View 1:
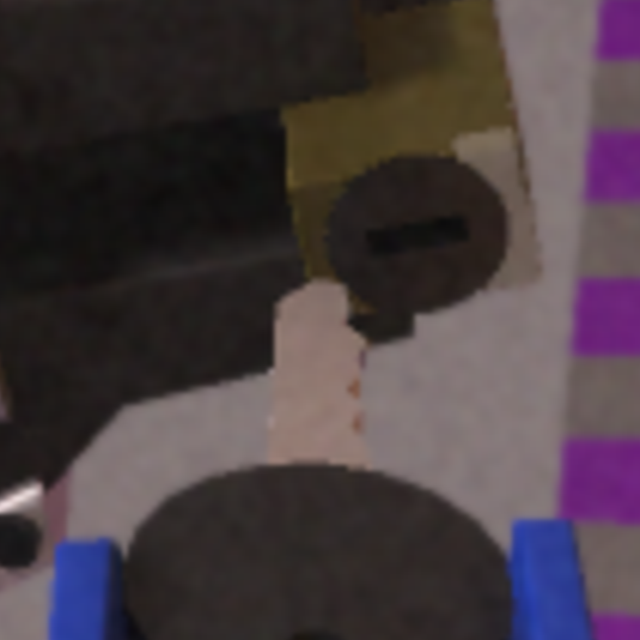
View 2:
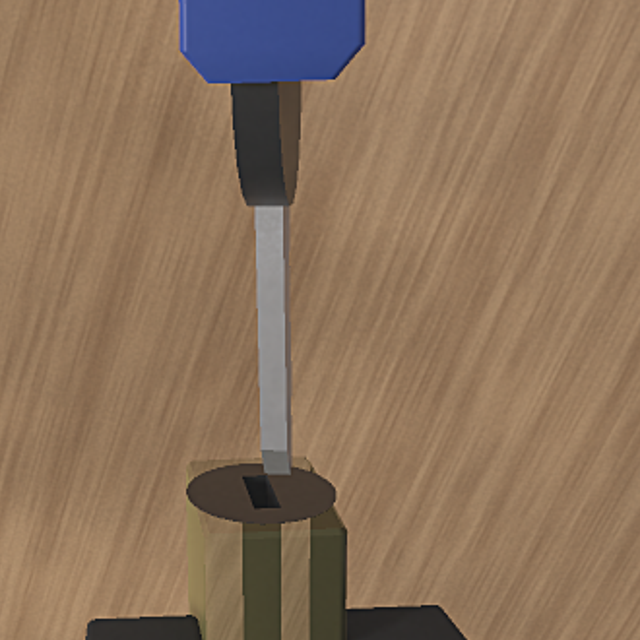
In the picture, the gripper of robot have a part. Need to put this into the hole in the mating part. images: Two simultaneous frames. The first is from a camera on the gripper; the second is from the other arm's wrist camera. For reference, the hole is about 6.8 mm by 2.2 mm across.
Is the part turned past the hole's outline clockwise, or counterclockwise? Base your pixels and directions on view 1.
clockwise
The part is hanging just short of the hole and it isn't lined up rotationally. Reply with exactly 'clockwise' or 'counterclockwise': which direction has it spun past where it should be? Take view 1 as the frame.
clockwise
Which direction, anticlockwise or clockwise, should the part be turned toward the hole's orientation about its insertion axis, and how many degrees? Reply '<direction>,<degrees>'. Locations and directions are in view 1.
anticlockwise,15
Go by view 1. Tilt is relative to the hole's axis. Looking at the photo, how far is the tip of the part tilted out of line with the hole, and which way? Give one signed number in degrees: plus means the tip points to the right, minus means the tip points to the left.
3°
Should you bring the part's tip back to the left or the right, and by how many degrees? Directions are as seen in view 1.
The left, 3°
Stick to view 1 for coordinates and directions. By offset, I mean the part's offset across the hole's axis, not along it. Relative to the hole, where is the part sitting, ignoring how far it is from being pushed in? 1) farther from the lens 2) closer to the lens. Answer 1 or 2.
1
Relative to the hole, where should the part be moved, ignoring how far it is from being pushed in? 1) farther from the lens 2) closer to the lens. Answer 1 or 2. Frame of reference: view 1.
2
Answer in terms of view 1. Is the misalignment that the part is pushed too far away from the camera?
Yes
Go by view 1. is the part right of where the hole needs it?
no
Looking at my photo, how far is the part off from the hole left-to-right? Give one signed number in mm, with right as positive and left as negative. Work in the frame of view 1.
-6.3 mm
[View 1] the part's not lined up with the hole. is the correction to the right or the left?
to the right
